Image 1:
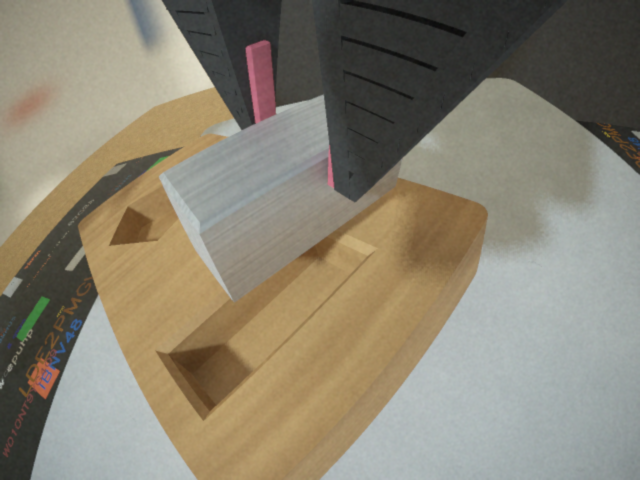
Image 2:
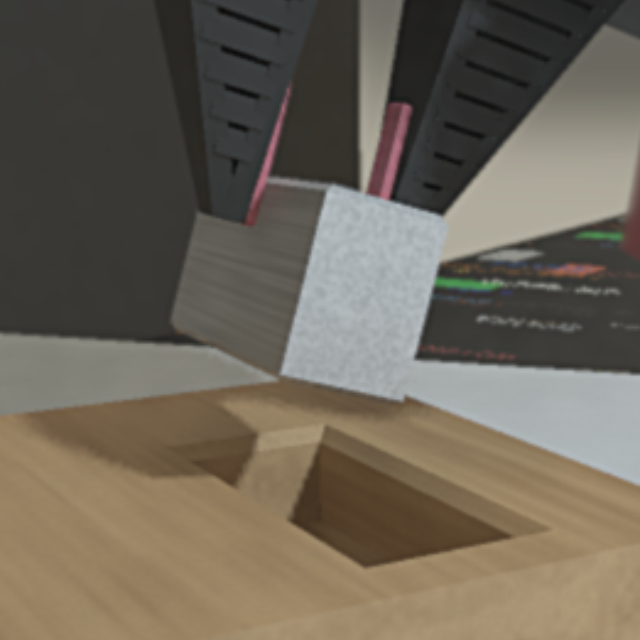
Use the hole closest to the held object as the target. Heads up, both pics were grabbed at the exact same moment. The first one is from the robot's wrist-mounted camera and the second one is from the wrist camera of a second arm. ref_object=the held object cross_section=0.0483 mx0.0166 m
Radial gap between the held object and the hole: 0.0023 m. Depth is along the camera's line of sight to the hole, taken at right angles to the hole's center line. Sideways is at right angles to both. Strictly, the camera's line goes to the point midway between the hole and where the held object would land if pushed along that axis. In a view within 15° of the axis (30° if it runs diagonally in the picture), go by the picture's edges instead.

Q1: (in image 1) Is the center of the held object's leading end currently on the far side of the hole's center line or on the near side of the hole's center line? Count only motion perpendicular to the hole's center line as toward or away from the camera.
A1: Far side

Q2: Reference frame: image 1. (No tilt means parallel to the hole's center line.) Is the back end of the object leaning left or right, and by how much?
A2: Right, 7.3°

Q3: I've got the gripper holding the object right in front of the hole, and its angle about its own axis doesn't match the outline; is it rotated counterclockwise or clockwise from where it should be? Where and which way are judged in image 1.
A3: It's rotated 6.6° clockwise from where it should be.

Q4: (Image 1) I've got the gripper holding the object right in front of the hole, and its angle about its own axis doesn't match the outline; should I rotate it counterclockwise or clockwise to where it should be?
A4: Rotate it 6.6° counterclockwise.

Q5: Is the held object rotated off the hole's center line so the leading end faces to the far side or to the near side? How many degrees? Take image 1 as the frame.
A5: Far side, 15.4°

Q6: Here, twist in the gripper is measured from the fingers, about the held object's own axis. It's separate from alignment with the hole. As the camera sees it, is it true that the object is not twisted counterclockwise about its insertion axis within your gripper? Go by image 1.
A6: Yes

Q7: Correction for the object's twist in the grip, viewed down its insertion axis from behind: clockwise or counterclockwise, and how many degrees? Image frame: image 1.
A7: Counterclockwise 6.6°
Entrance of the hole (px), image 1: (263, 302)
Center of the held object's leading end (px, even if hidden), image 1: (301, 217)
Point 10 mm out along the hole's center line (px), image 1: (247, 275)
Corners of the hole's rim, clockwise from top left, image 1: (163, 350), (308, 223), (366, 250), (205, 408)
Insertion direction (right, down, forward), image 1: [0.21, 0.72, 0.66]
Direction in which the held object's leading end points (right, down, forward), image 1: [-0.01, 0.59, 0.81]
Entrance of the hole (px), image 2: (341, 484)
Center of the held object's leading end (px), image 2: (274, 364)
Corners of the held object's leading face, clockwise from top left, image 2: (176, 329), (267, 349), (391, 405), (283, 382)
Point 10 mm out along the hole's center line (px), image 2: (341, 408)
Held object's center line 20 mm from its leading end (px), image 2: (310, 221)
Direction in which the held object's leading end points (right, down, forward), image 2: [-0.25, 0.97, 0.07]
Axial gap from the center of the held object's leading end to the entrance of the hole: 12.4 mm
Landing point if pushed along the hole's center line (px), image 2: (276, 451)
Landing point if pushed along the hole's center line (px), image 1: (313, 254)

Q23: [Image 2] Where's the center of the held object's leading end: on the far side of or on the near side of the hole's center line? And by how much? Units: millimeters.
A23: Far side, 16.1 mm

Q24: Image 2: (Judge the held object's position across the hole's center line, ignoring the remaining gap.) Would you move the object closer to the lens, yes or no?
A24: Yes
